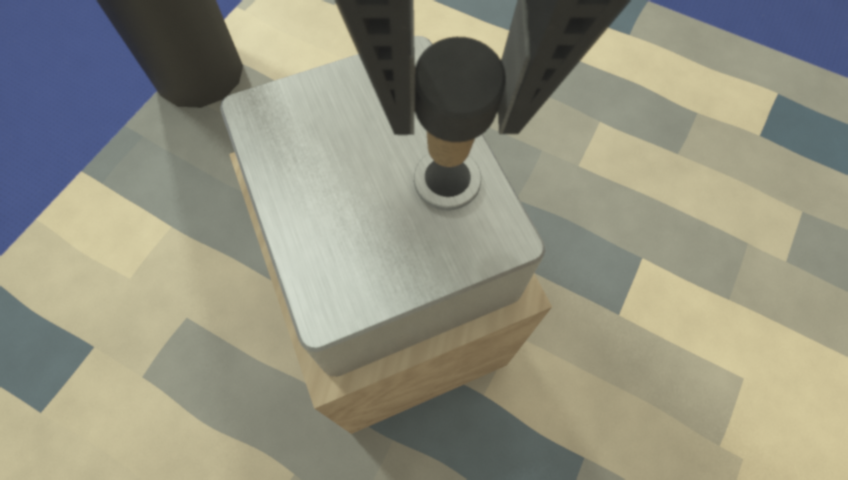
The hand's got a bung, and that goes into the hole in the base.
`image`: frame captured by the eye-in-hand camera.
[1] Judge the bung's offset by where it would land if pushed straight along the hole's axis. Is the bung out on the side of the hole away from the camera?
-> No
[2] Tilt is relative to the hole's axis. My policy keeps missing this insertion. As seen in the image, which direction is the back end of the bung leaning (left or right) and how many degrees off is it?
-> Right, 2 degrees
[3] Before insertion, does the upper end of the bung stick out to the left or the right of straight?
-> right
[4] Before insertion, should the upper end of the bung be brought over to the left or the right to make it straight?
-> left
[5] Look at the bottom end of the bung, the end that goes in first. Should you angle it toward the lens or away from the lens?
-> toward
